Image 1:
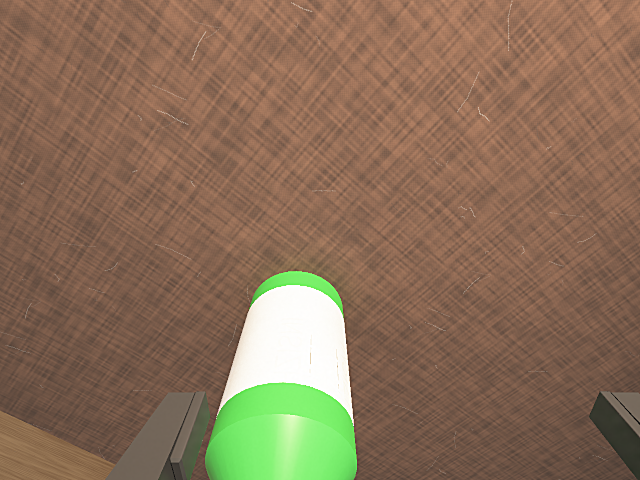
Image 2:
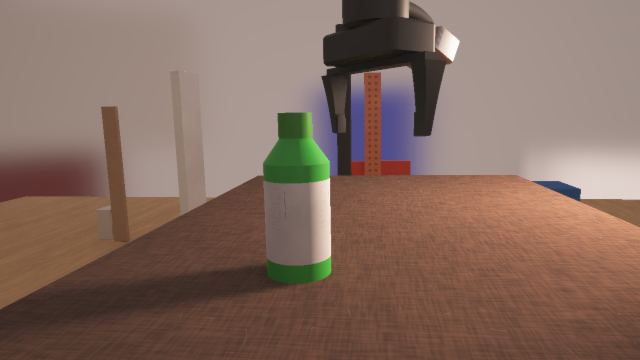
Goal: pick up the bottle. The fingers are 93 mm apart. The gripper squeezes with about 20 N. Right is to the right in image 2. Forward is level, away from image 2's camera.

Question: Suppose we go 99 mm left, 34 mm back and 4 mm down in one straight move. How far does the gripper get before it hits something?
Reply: All the way
